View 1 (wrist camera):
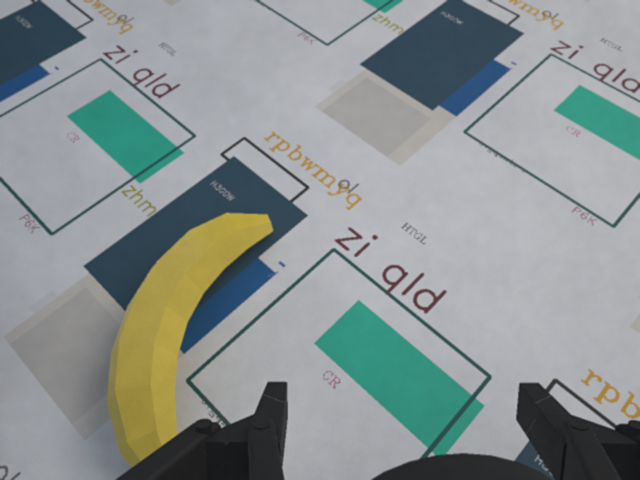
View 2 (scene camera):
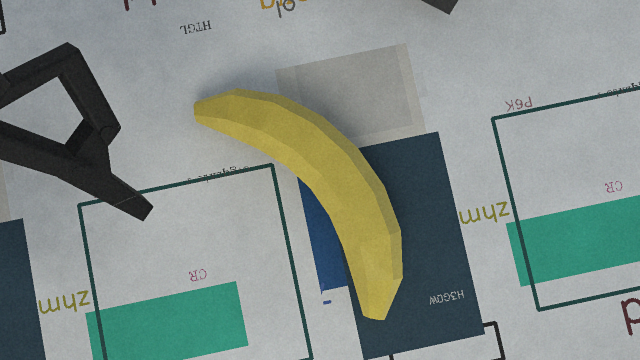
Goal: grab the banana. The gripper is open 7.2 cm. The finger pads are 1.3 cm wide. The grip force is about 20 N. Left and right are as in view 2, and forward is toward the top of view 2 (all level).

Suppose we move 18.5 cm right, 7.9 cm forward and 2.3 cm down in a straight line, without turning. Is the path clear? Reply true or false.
true
